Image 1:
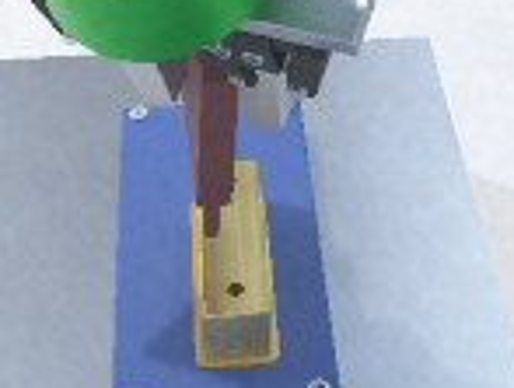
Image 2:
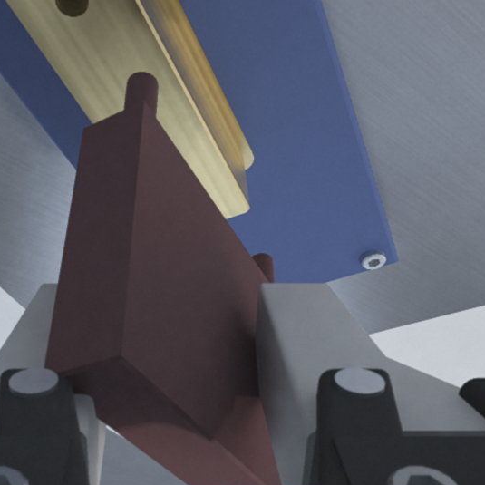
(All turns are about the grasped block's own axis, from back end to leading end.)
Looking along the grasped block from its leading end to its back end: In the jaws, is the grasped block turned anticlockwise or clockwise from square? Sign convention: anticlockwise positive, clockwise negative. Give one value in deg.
-30
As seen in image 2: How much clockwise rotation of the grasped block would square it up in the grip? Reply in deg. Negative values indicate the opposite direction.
30
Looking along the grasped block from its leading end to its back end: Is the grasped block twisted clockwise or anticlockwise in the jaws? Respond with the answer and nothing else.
Clockwise
